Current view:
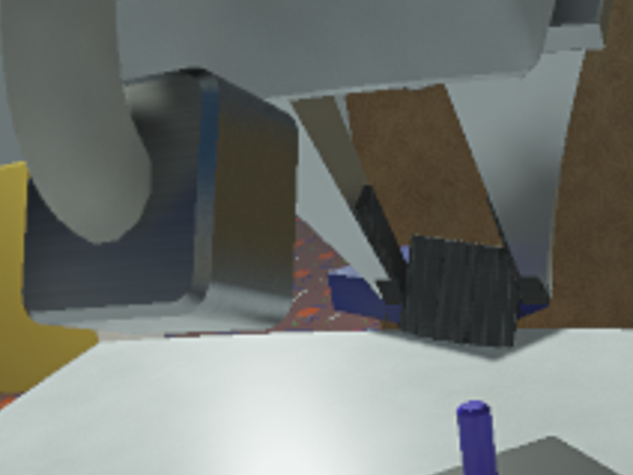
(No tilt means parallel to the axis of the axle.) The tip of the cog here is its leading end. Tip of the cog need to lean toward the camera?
No
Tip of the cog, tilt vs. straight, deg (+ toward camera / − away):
13°
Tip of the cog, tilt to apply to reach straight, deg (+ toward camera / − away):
-13°
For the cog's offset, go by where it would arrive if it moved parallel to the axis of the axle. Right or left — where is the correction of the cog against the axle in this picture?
Right
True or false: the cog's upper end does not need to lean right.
true
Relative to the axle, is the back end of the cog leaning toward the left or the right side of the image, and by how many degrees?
Toward the right side, 15 degrees
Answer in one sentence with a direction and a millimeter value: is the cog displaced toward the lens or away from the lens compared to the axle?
It is displaced 6.9 mm away from the lens.
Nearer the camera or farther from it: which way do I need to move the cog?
Nearer the camera.
